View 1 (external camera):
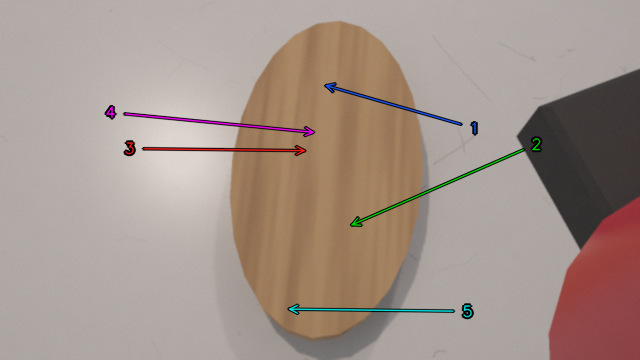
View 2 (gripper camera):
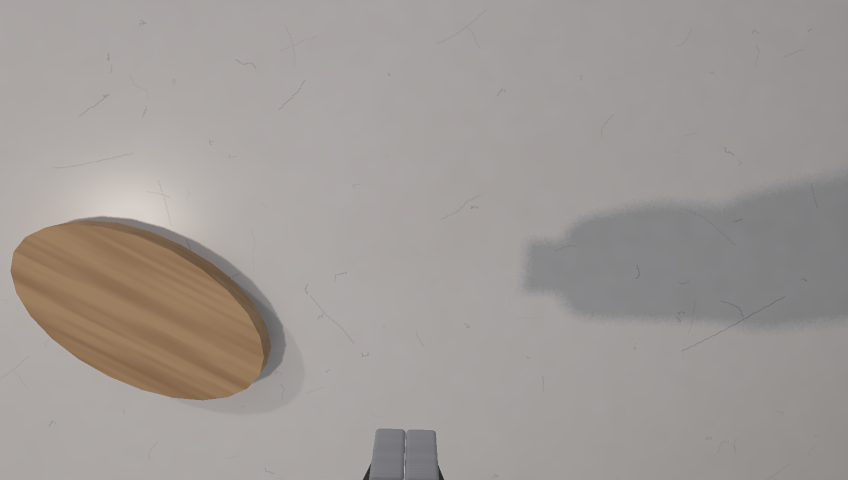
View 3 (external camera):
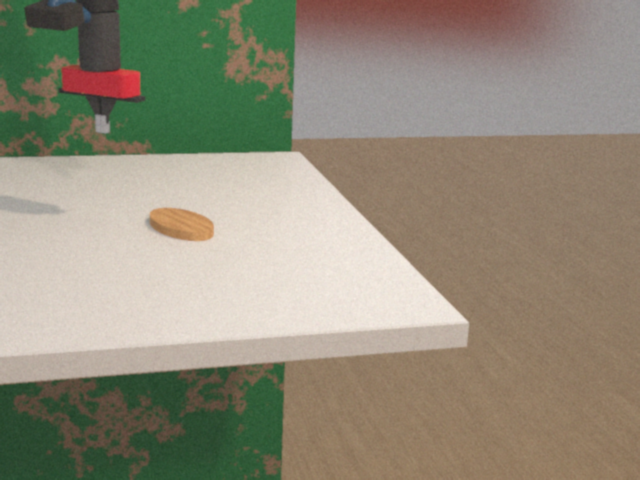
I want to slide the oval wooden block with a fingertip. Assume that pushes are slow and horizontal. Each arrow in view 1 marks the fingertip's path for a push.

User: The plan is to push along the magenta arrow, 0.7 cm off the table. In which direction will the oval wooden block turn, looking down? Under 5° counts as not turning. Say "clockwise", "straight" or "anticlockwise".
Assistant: clockwise
